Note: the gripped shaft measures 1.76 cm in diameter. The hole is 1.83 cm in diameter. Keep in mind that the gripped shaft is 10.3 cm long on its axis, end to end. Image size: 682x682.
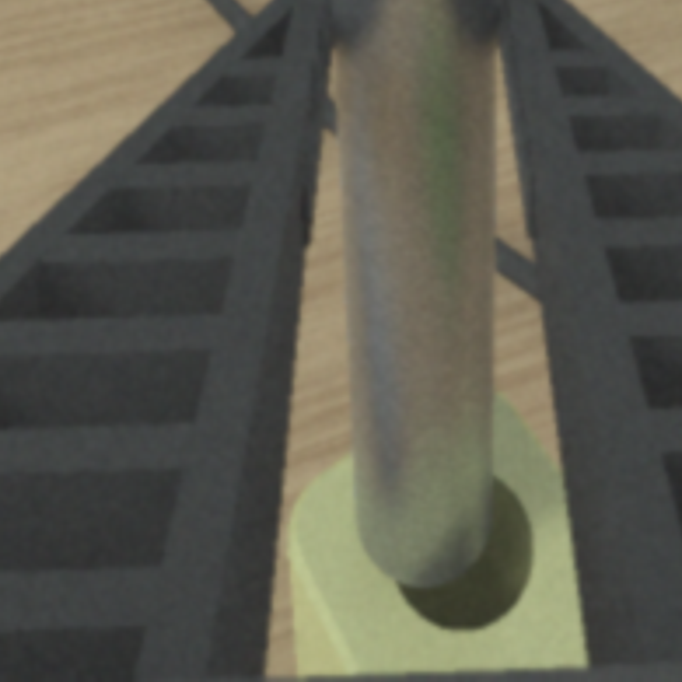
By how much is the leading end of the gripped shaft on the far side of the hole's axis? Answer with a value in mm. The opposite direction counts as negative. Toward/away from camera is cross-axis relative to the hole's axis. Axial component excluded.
3.6
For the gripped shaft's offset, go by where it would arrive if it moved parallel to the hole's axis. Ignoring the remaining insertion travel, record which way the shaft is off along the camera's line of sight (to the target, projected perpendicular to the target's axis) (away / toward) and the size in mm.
Away, 3.6 mm
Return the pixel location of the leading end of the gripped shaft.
(423, 506)
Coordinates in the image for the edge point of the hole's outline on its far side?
(459, 465)
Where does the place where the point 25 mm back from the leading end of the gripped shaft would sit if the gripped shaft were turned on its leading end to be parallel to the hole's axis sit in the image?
(421, 371)
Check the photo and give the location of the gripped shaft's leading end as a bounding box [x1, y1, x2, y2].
[355, 433, 492, 587]
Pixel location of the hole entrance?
(461, 544)
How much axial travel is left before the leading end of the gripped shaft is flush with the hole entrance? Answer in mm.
1.2 mm
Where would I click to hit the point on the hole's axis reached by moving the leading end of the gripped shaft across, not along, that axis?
(461, 538)
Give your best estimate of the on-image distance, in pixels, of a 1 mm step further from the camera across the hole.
9.1
